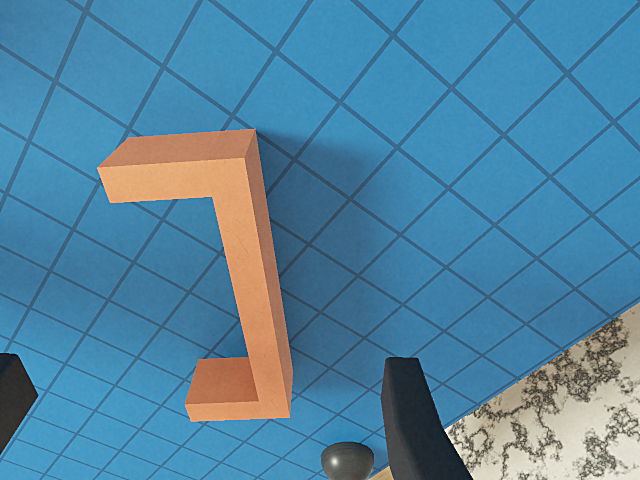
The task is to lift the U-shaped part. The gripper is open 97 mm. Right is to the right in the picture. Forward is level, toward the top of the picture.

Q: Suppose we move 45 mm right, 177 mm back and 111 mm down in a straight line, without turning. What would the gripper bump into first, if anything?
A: The U-shaped part
